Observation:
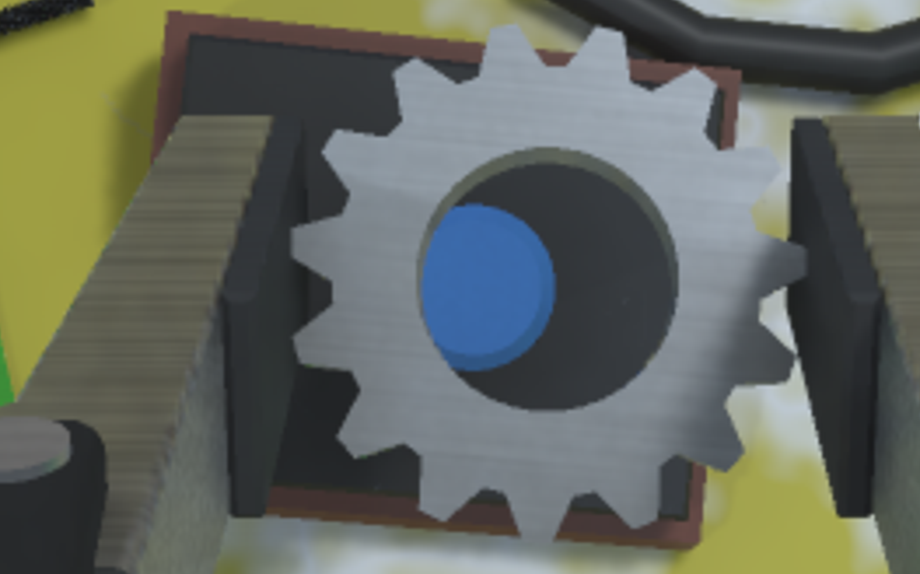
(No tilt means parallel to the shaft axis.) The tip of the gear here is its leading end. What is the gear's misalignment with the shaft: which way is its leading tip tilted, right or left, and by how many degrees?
Right, 6.6 degrees

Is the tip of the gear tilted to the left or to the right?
The tip is tilted to the right.

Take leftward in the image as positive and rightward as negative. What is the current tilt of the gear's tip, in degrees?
-6.6°

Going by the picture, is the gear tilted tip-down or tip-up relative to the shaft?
tip-down

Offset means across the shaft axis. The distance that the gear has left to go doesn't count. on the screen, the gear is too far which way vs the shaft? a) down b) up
b

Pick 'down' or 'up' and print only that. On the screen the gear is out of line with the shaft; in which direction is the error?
up

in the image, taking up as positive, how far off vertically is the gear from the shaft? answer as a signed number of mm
+0.7 mm
